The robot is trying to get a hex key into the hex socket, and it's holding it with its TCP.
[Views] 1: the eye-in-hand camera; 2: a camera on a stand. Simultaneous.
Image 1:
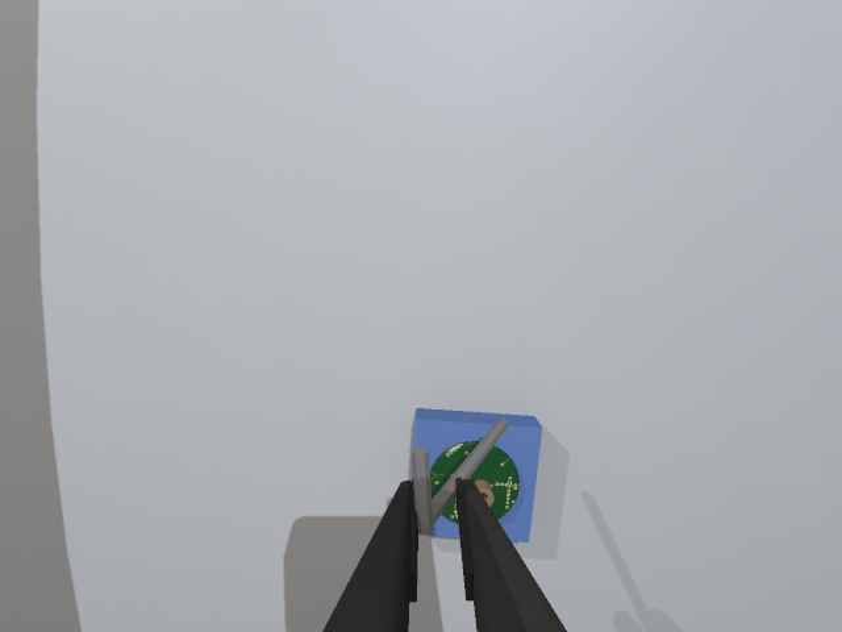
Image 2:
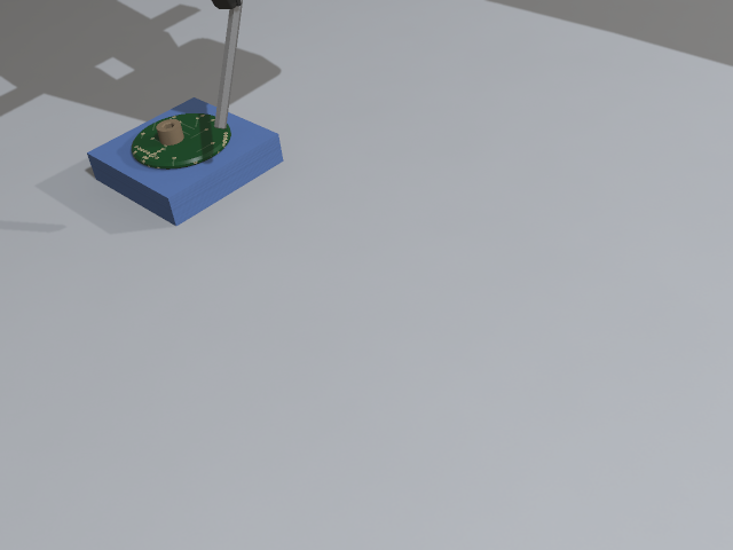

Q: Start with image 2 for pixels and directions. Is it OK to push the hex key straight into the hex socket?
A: No. Swing the hex key's back end 21° left and 23° toward the camera, pivoting on its leading end. Turn it 6° clockwise, as seen from its back end. Move the hex key 18 mm left and 34 mm away from the camera. Then guide it straight in.
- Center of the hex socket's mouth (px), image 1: (482, 498)
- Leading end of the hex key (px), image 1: (503, 423)
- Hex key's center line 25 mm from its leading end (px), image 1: (475, 458)
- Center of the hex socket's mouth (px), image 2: (168, 125)
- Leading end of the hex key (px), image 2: (220, 128)
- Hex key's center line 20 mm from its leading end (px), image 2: (227, 68)
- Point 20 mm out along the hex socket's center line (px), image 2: (155, 77)
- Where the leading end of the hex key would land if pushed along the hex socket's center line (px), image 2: (227, 158)
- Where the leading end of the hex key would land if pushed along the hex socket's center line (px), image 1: (497, 409)
